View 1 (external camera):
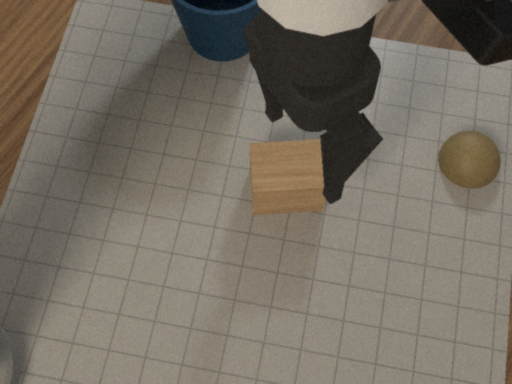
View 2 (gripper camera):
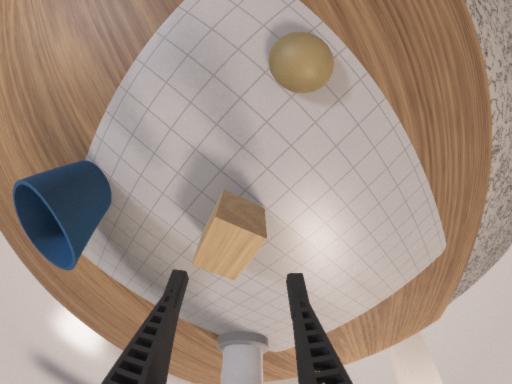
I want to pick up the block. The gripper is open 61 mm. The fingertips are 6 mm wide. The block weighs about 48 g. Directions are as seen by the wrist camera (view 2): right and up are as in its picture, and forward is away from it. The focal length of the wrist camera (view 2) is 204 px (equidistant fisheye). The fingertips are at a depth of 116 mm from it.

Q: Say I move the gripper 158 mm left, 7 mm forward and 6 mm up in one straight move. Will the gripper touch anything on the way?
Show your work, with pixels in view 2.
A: Path of the gripper's tip: (236, 277) to (66, 243)
Height above the table: 67 mm to 57 mm
After 82 mm, a finger hits the cup at (75, 260).
Answer: Yes
